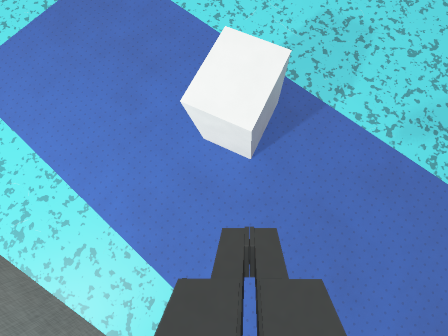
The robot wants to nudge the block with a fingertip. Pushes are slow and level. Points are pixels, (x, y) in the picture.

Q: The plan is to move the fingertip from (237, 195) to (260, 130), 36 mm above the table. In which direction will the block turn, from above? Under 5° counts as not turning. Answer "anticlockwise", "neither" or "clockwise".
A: anticlockwise
